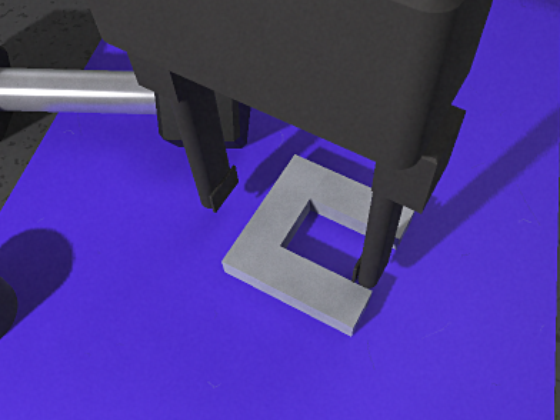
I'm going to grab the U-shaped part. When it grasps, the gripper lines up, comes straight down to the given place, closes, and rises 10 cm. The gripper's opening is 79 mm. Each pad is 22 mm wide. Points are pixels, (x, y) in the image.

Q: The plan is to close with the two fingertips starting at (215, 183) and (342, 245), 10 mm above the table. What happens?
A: It's held firmly, and lifts cleanly.
